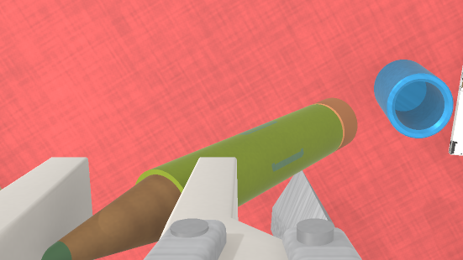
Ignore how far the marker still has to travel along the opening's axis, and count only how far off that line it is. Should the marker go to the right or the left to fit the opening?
It should go to the right.
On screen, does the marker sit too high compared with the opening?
No
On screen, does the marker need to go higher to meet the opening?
Yes
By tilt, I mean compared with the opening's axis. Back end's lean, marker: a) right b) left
b
